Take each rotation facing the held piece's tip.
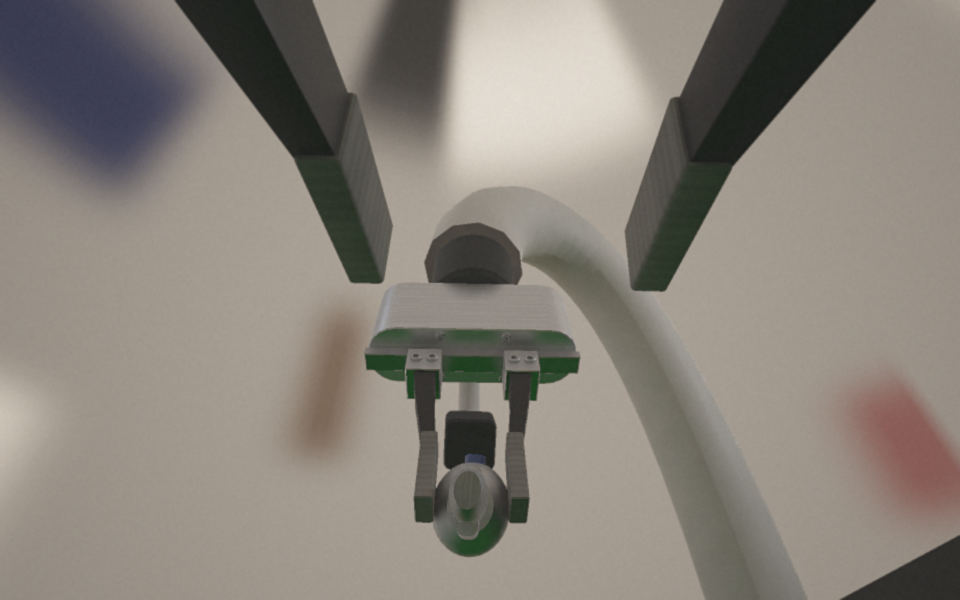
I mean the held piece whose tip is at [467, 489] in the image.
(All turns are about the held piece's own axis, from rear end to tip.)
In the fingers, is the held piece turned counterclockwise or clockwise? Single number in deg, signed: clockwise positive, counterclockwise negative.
4.4
